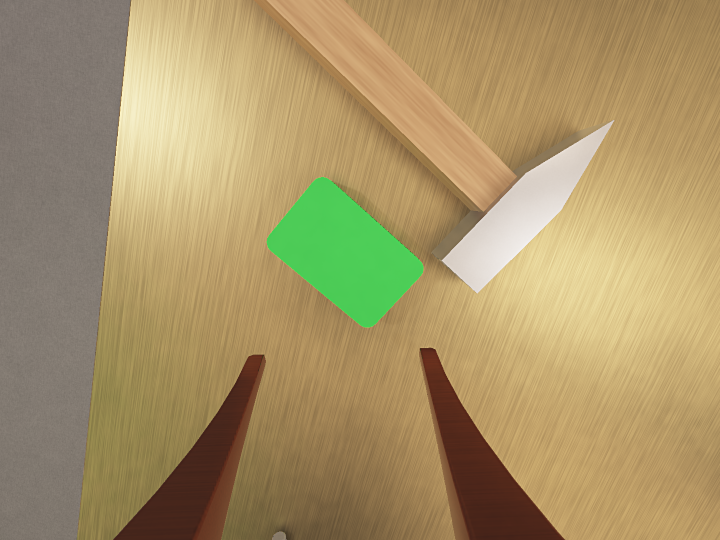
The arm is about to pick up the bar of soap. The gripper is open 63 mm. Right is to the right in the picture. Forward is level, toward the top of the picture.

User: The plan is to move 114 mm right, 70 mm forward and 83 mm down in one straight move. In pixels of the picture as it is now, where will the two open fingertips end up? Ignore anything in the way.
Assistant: [483, 188] and [587, 183]

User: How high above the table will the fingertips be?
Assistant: 8 mm

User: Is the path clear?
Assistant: No.

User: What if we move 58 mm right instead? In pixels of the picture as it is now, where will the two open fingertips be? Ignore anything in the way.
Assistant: [407, 358] and [562, 351]

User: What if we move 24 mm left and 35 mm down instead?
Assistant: [237, 326] and [360, 321]

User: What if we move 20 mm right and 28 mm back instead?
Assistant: [316, 418] and [464, 413]

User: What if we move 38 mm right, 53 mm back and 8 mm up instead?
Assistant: [358, 483] and [508, 478]
